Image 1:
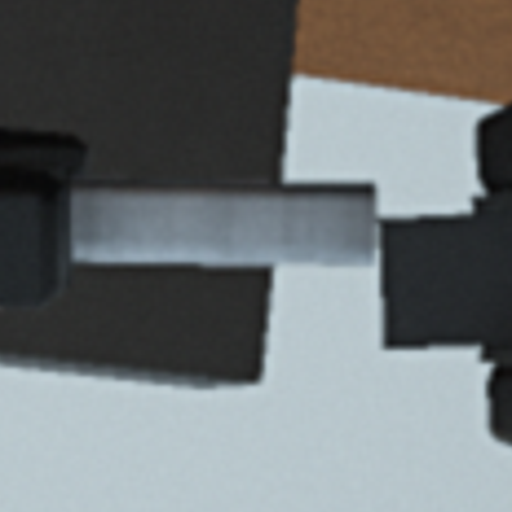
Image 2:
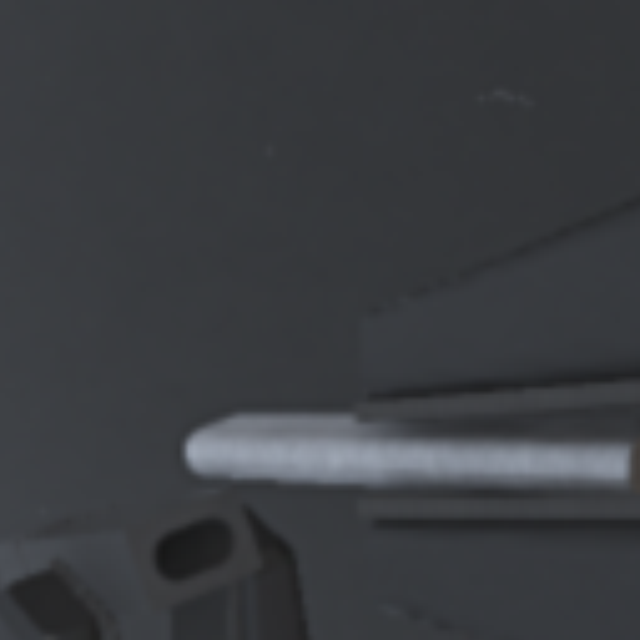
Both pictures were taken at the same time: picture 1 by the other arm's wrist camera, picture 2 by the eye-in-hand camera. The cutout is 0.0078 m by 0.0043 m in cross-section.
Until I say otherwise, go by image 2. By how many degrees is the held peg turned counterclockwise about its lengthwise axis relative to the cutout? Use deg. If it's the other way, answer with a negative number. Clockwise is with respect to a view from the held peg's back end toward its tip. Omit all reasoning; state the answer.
0
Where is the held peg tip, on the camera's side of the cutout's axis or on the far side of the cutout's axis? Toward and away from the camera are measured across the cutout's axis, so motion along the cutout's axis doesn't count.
Far side
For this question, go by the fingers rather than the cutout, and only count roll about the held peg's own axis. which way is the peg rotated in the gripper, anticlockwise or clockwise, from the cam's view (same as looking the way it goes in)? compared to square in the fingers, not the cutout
anticlockwise
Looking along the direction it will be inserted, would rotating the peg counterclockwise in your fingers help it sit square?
No
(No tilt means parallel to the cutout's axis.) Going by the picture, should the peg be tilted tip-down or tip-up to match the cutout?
tip-down
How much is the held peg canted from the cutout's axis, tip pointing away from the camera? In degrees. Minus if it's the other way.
-5
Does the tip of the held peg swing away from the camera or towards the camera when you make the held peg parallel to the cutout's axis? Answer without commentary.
Away
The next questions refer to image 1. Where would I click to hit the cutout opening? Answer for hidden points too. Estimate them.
(383, 284)
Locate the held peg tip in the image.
(374, 224)
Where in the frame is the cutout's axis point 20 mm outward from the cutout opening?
(152, 294)
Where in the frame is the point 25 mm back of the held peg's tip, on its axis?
(95, 219)
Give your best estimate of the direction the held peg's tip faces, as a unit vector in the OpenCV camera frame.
[0.99, 0.02, -0.17]
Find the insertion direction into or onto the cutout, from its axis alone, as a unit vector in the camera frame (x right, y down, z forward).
[0.96, -0.05, -0.29]
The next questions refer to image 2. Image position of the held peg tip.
(224, 445)
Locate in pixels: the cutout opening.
(194, 549)
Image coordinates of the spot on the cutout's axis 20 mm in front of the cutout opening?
(302, 538)
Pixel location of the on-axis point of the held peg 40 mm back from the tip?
(526, 454)
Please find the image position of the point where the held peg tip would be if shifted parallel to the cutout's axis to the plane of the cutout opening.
(219, 446)
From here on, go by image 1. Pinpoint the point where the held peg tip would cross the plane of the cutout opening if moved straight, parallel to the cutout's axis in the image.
(385, 223)
